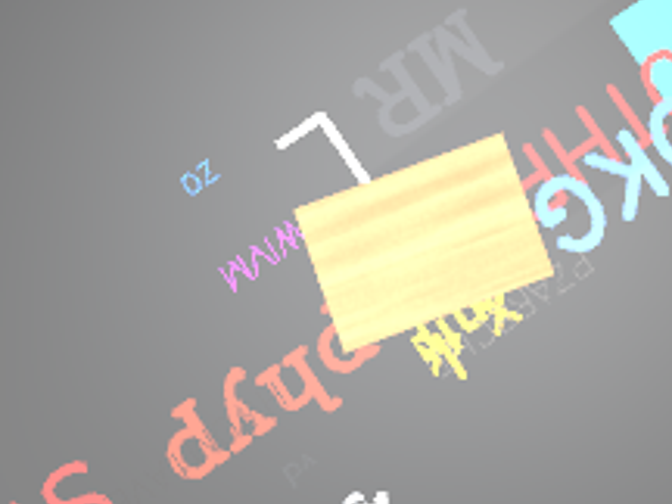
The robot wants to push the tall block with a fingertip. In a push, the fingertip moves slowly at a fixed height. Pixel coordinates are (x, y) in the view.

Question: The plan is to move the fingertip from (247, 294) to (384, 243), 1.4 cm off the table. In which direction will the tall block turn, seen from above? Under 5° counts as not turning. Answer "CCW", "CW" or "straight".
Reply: straight
